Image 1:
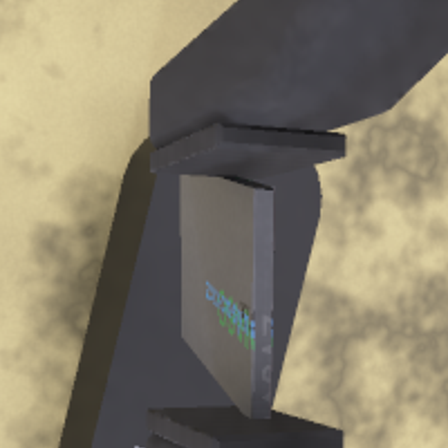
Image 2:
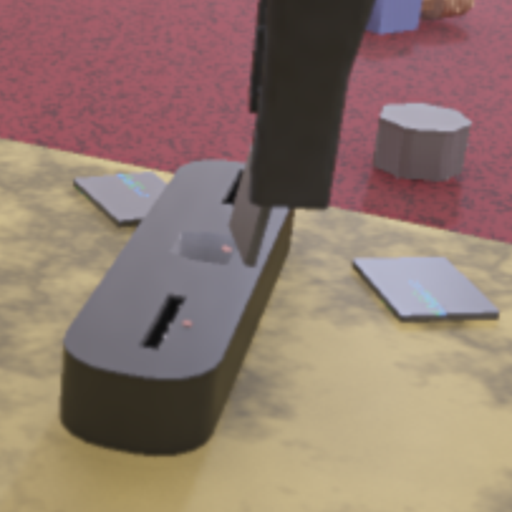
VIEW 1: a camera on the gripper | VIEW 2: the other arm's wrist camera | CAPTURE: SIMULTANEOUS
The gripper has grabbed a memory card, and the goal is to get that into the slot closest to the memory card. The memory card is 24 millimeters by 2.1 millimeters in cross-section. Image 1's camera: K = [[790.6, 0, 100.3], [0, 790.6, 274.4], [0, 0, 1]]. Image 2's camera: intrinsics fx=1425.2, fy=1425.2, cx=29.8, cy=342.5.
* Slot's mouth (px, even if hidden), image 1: (216, 266)
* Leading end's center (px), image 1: (188, 251)
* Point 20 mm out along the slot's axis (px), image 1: (277, 279)
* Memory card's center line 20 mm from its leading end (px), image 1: (228, 283)
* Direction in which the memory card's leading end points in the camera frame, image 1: [-0.12, -0.21, 0.97]
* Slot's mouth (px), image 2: (163, 320)
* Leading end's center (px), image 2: (240, 246)
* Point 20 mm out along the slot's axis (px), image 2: (172, 227)
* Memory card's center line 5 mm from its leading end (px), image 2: (247, 222)
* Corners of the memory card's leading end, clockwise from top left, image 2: (227, 226), (238, 229), (255, 268), (243, 266)
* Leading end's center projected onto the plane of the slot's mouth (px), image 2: (230, 334)
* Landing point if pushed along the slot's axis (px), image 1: (142, 242)

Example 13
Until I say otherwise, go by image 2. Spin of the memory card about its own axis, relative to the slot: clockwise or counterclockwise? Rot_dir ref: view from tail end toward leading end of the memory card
Counterclockwise

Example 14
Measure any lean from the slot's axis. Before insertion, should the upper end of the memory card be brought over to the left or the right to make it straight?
left

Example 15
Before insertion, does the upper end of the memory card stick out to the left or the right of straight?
right

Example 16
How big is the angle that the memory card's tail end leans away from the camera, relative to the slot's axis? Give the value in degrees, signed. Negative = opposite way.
6.3

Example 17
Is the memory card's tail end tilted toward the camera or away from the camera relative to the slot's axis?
Away

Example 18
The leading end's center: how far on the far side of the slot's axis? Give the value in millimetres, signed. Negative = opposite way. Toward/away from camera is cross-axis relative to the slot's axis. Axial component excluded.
-3

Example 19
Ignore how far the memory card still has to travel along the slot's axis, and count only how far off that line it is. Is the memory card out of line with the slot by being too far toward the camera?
Yes

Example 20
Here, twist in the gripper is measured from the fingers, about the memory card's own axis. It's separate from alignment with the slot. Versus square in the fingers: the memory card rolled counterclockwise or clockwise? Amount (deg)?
4.1 degrees counterclockwise
